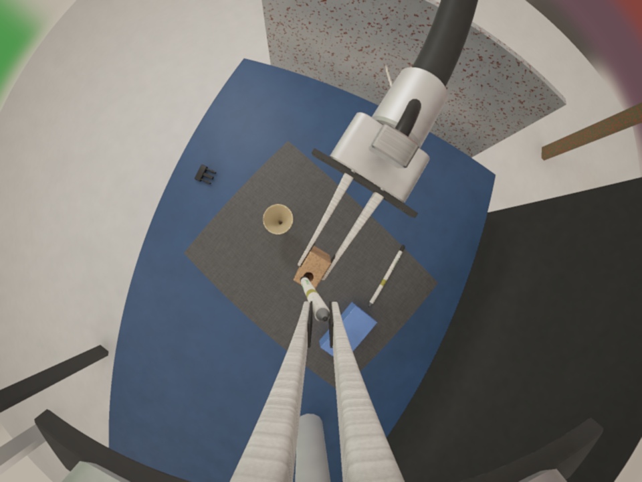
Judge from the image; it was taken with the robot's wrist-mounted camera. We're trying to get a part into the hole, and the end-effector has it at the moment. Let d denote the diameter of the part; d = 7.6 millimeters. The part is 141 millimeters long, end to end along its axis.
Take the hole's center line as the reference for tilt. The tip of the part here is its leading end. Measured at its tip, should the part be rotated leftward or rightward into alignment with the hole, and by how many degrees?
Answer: Rightward, 8°
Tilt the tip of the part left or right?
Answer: Right
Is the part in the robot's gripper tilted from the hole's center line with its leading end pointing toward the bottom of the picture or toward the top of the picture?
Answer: Down
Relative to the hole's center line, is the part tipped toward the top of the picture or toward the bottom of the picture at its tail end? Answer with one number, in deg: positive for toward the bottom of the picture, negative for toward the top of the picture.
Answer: -7
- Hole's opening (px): (308, 277)
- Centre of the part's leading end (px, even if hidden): (303, 279)
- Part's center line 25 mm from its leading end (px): (305, 283)
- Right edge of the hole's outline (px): (313, 277)
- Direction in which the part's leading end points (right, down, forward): [-0.13, 0.02, 0.99]
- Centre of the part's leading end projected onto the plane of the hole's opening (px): (304, 277)
